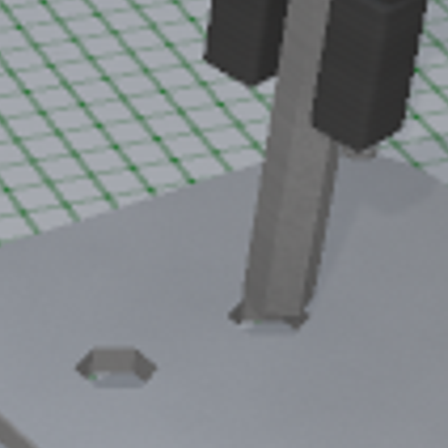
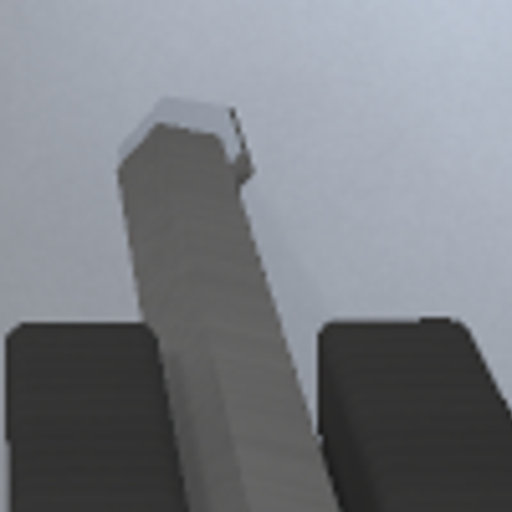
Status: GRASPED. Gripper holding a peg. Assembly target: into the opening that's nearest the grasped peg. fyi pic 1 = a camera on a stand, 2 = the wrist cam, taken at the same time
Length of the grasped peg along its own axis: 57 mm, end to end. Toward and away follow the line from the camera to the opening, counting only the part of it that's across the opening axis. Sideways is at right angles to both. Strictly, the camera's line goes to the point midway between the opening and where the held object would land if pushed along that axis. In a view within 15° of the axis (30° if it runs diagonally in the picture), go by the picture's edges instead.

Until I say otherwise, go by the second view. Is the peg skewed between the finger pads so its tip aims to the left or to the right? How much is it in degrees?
0 degrees
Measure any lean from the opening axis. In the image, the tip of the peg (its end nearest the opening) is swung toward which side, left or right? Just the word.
right
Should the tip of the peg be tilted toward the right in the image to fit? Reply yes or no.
no
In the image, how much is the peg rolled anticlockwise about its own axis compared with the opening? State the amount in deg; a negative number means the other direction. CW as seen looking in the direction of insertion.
0
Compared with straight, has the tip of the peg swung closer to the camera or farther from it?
farther
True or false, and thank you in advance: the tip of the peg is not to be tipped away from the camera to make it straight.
True
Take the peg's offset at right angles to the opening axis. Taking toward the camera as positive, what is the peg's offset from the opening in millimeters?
1.0 mm
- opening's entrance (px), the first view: (269, 316)
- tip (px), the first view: (278, 295)
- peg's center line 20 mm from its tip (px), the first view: (299, 170)
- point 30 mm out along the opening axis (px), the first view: (287, 115)
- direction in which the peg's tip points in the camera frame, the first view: [-0.06, 0.65, 0.76]
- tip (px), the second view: (178, 182)
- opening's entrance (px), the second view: (186, 161)
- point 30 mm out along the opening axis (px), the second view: (290, 385)
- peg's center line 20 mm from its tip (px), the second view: (211, 320)
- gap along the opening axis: 4.1 mm
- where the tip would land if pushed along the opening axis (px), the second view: (167, 157)
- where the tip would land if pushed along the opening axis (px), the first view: (275, 321)
